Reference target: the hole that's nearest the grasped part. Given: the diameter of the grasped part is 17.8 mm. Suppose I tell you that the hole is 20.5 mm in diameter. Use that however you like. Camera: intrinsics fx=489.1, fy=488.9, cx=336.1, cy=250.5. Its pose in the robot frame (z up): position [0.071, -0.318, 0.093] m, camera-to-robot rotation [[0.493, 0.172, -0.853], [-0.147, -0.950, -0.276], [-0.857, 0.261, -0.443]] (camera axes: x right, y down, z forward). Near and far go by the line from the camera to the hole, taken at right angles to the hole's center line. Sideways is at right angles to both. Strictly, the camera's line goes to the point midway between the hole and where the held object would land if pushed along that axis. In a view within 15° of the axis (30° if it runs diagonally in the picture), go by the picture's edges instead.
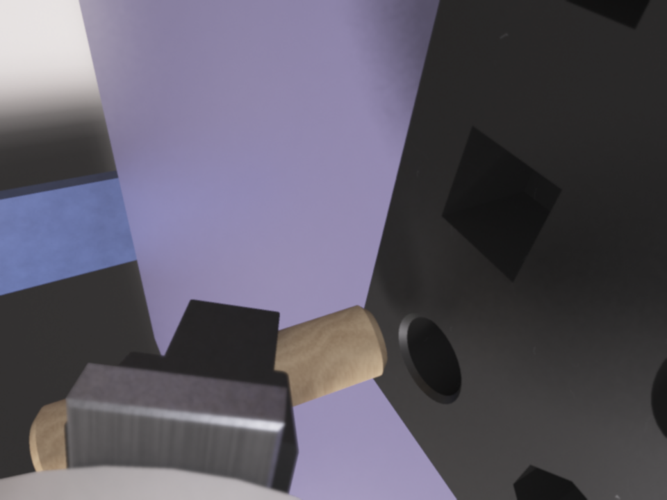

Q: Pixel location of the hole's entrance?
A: [427, 358]
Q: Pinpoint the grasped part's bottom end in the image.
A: [375, 337]
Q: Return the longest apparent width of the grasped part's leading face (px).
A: 57 px
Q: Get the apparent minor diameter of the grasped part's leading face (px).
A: 14 px
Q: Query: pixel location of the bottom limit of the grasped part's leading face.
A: [385, 364]
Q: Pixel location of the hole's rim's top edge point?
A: [410, 320]
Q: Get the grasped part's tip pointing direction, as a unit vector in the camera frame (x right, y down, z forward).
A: [0.93, -0.27, 0.23]
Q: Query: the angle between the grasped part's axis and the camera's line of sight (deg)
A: 76 degrees
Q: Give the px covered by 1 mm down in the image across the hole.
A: 4.2
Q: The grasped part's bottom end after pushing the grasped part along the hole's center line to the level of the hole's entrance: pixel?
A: [408, 323]
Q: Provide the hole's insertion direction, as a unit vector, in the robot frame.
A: [0.00, 0.00, -1.00]
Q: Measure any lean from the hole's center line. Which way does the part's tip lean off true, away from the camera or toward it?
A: Toward
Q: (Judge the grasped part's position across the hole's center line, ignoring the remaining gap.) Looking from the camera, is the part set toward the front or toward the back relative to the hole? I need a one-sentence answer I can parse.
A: It is set toward the back.
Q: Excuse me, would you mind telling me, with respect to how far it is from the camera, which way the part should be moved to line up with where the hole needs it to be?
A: Nearer the camera
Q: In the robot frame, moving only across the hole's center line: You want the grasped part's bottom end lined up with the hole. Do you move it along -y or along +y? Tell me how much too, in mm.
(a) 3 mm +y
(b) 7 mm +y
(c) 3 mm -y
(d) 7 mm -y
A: d
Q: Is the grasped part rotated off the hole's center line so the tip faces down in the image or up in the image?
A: Down
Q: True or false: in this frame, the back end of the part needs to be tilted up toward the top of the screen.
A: False
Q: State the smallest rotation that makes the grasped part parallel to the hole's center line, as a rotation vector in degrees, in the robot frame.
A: [-3, 13, 0]
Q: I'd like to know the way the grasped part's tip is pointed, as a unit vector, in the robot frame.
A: [0.22, 0.06, -0.97]
